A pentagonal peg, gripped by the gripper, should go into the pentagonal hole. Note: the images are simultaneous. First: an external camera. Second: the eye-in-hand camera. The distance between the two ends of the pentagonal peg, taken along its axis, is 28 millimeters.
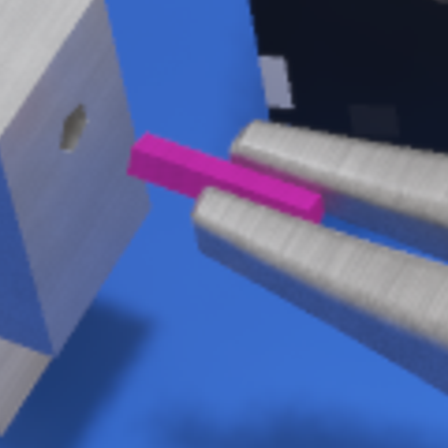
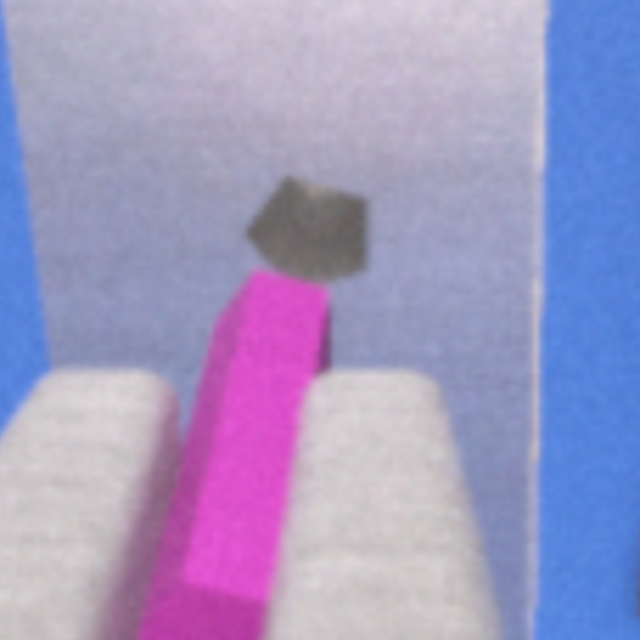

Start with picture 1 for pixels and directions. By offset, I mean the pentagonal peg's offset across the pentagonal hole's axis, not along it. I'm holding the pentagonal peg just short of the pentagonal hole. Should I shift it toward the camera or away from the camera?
I should shift it away from the camera.
